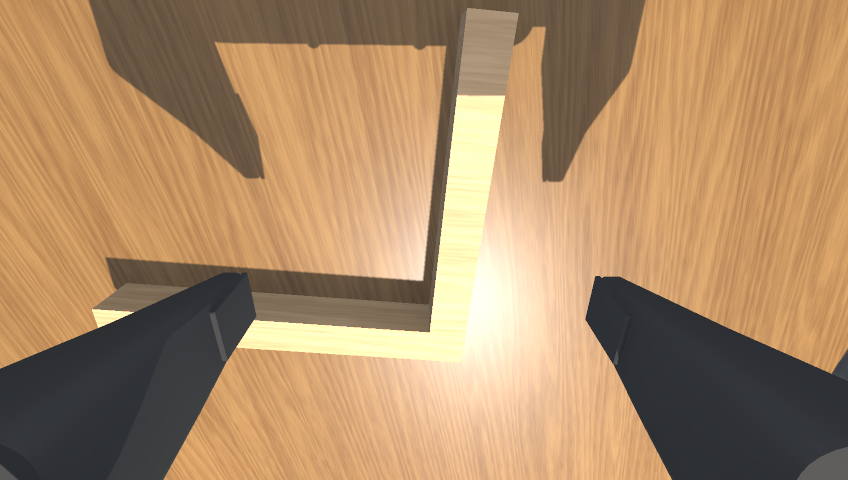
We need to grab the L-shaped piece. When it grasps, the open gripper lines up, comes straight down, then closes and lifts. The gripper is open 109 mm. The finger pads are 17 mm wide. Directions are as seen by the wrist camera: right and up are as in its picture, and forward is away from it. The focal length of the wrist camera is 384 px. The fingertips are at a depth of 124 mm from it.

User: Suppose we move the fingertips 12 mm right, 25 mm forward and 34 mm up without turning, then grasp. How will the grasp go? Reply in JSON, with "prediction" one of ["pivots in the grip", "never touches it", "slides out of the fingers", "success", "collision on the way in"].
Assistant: {"prediction": "success"}

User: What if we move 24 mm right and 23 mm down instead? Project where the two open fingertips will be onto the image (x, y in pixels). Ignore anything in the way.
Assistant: (326, 367) and (662, 370)

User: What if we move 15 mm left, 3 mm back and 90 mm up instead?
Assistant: (200, 10) and (545, 15)
